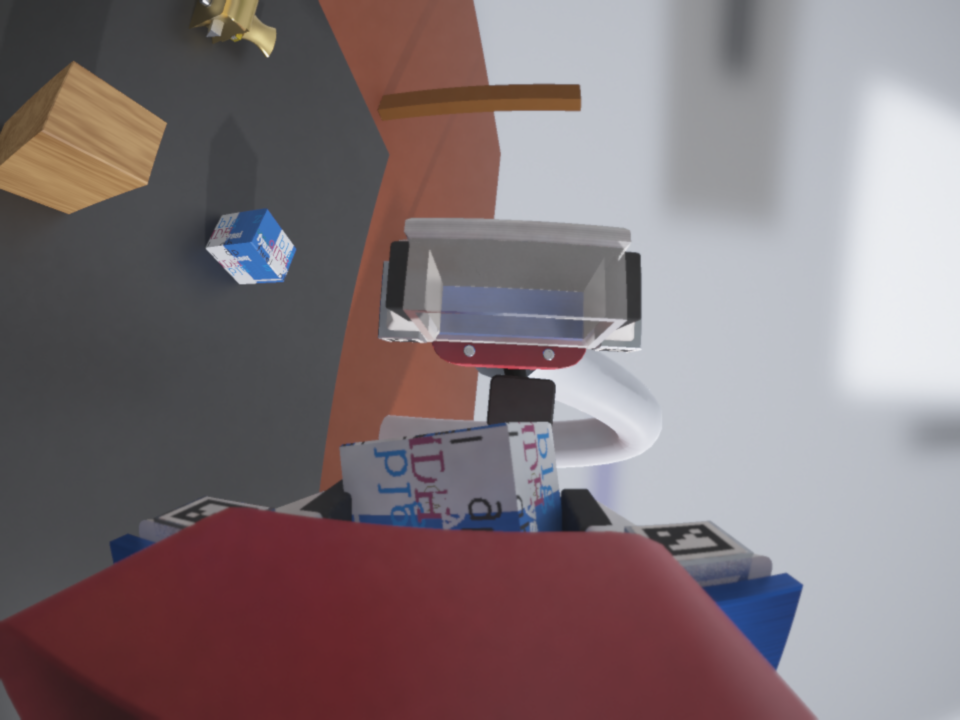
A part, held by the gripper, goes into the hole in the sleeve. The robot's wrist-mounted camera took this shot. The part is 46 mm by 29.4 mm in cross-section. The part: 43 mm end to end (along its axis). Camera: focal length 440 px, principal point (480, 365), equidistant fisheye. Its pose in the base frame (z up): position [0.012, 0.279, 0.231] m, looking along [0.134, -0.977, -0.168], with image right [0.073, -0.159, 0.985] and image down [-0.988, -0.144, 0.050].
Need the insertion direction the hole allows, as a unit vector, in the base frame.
[1.00, 0.00, -0.02]
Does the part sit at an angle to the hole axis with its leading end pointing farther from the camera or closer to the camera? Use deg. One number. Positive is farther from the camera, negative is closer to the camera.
3
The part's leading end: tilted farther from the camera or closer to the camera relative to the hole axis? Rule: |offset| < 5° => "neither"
neither
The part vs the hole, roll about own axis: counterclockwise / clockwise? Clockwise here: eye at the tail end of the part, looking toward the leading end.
Counterclockwise
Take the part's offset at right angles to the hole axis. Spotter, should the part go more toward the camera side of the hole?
No
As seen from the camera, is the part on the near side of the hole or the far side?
near
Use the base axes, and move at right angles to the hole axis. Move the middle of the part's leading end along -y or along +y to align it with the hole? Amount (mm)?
14.9 mm -y
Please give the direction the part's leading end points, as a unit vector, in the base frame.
[0.98, -0.02, -0.20]
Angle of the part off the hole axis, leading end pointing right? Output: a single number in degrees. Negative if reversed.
-10
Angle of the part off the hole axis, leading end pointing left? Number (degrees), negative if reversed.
10
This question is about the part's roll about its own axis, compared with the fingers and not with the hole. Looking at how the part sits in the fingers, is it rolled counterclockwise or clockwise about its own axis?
Counterclockwise
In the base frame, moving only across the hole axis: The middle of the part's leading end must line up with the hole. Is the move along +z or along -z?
+z
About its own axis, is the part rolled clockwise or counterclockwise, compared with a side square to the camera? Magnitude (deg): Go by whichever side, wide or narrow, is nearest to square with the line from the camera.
31° counterclockwise
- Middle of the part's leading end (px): (445, 434)
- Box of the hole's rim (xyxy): [423, 314, 605, 344]
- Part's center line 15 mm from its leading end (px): (452, 493)
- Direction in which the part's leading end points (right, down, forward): [-0.12, -0.98, 0.18]
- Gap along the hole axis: 30.0 mm
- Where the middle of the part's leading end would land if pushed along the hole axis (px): (453, 317)
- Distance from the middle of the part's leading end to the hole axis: 20.7 mm
